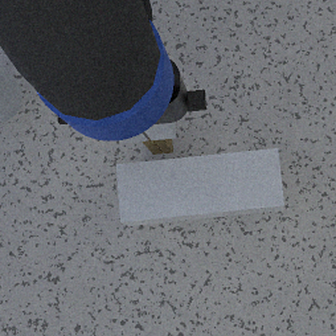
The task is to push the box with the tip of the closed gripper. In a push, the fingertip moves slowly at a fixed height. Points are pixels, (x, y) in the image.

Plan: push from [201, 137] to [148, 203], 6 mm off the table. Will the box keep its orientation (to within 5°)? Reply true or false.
false
